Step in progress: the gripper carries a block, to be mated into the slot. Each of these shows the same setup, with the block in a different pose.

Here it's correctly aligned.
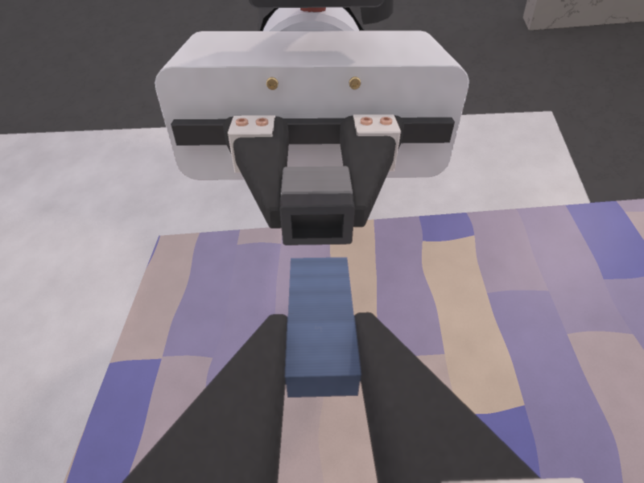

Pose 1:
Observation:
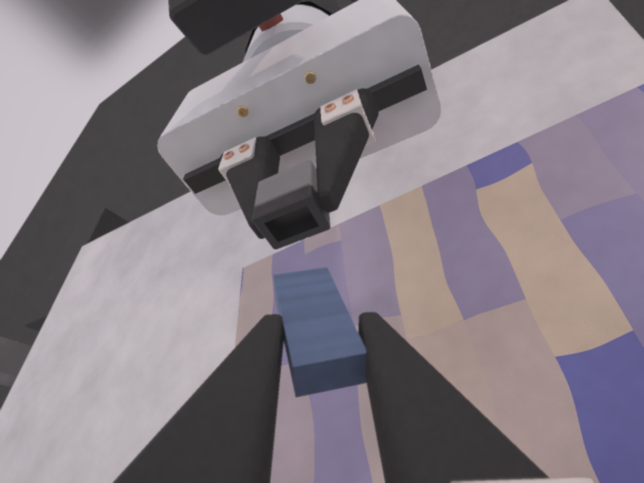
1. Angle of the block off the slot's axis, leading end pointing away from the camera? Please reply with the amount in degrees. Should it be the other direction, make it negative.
15
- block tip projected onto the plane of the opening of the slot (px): (302, 221)

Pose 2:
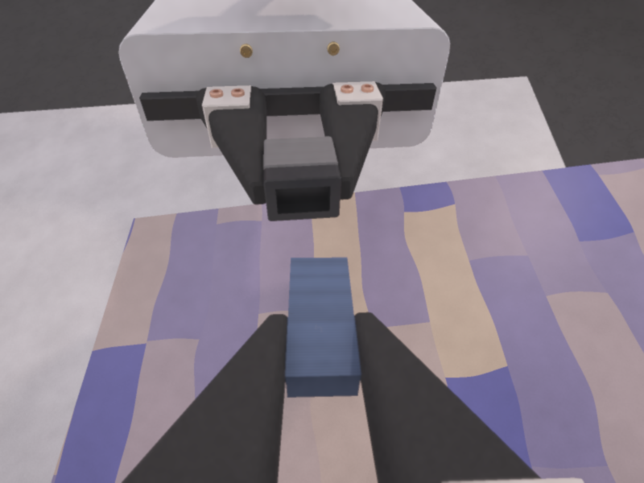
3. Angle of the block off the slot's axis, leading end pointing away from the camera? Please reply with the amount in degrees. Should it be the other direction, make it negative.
4
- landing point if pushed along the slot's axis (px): (312, 217)

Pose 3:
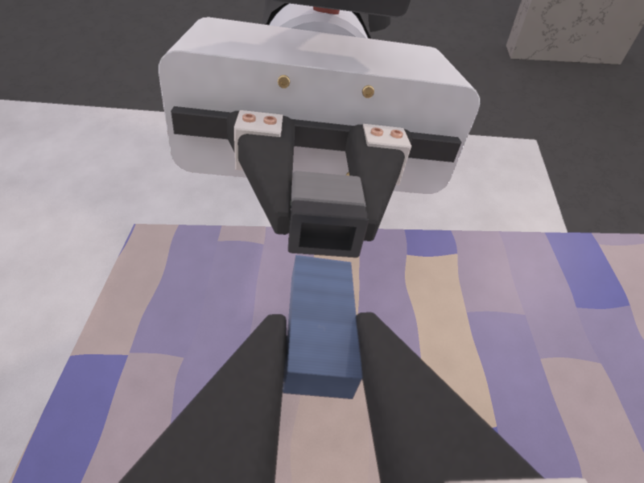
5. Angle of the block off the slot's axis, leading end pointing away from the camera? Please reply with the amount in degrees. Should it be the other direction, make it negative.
1
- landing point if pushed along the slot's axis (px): (319, 240)

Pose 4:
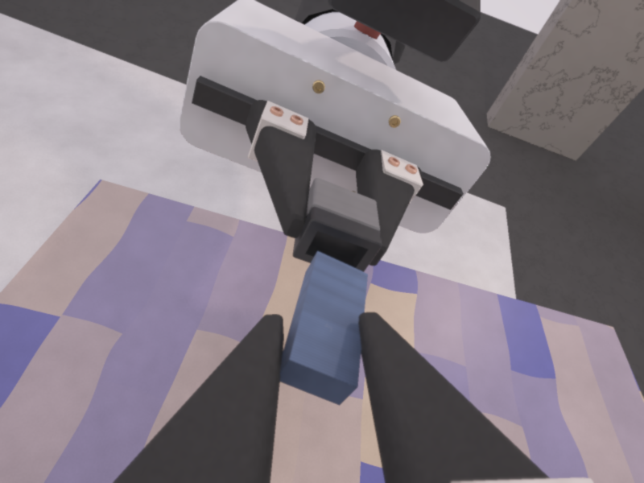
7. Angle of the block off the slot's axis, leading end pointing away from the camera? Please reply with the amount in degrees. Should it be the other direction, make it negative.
2
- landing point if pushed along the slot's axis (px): (336, 251)

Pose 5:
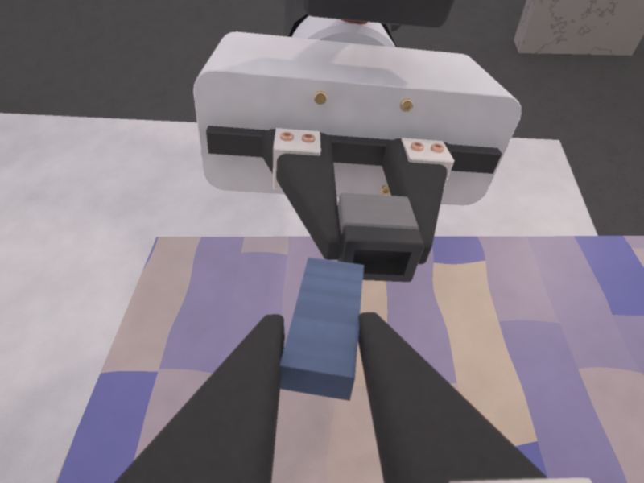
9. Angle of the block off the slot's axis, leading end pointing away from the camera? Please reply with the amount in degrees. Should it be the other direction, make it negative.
5
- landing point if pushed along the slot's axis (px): (333, 261)

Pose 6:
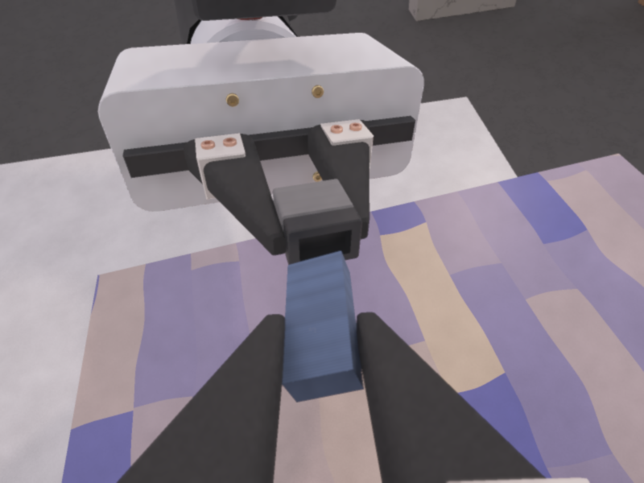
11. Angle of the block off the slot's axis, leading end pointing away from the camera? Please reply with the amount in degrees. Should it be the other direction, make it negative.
4
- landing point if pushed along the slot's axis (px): (309, 245)

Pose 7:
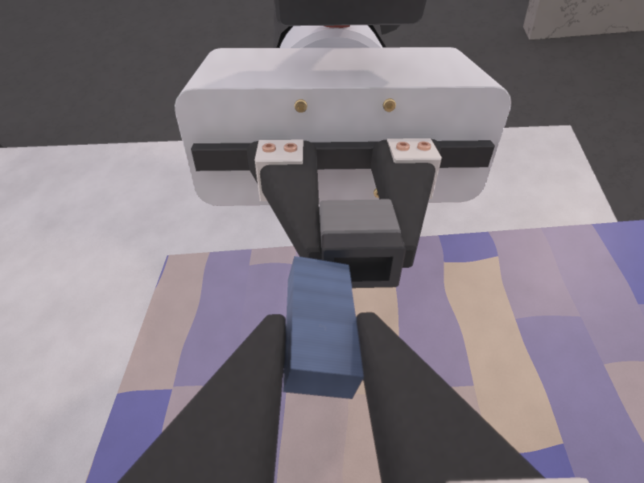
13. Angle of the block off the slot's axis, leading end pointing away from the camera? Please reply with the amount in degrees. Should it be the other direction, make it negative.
2
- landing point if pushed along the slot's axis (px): (317, 270)
